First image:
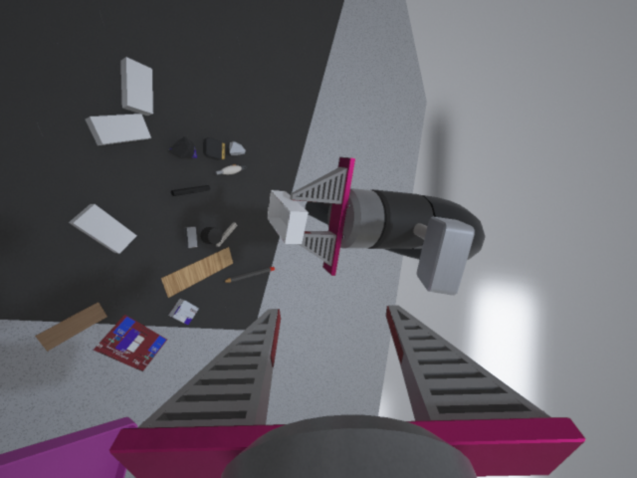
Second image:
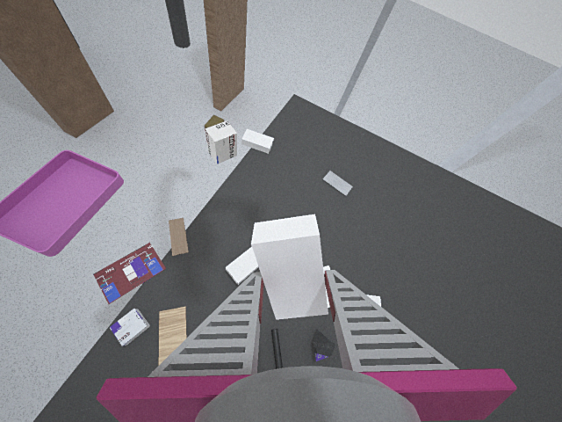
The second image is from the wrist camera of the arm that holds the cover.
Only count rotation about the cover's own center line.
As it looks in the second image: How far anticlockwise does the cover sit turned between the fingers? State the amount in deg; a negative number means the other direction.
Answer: 8

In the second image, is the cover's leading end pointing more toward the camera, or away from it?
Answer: away

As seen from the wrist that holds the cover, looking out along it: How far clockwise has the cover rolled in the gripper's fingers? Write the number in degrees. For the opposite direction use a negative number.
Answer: -8

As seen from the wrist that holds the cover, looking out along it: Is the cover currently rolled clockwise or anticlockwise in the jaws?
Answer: anticlockwise
